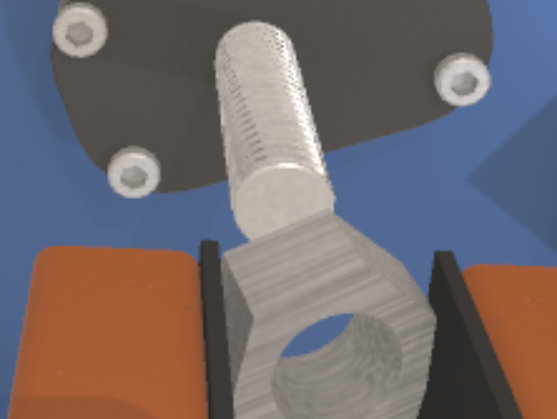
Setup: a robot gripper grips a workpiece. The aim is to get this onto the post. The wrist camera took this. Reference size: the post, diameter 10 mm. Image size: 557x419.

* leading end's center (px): [299, 303]
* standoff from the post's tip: 12.8 mm
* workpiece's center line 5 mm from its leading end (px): [321, 342]
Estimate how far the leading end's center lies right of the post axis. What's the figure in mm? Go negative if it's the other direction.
-0.2
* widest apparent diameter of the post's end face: 101 px
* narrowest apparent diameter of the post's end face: 87 px
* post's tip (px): [283, 209]
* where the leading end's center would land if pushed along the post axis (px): [282, 215]
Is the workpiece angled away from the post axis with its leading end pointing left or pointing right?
left
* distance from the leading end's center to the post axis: 0.7 mm
